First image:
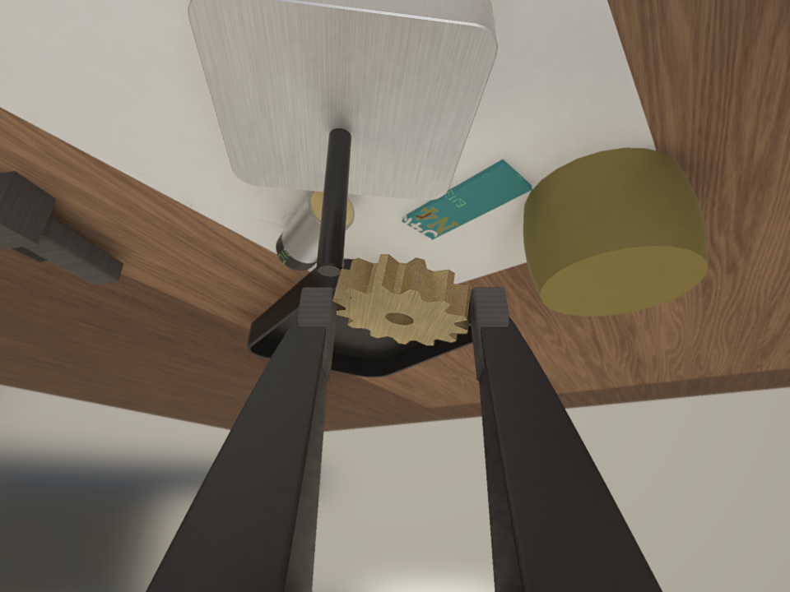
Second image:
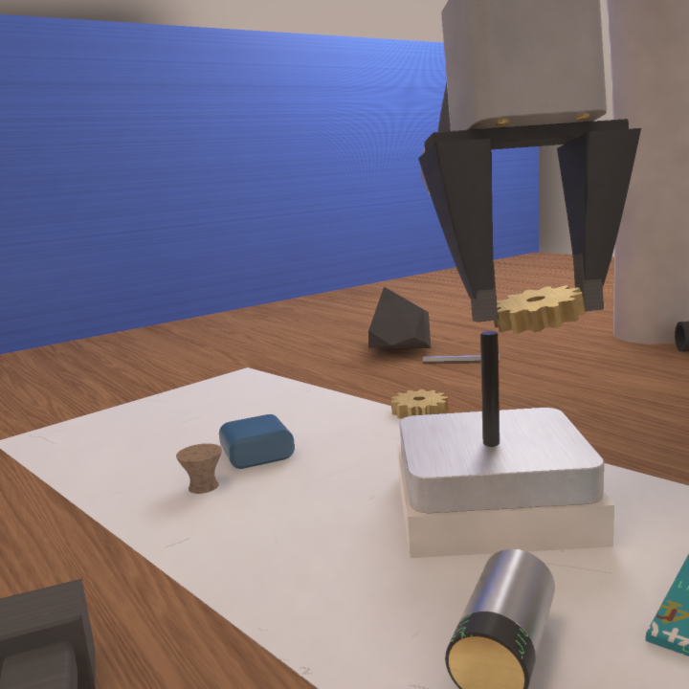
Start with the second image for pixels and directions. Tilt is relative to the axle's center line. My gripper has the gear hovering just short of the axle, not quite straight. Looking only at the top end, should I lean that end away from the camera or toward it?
Away from the camera.
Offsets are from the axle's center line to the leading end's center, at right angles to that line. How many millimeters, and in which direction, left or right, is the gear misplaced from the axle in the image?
22 mm, right
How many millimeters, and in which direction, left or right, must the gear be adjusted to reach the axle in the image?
22 mm, left
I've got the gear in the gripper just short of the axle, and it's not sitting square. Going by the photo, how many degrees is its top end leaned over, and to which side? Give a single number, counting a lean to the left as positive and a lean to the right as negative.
9°
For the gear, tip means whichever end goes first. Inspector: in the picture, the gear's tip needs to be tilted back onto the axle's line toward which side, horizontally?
Left
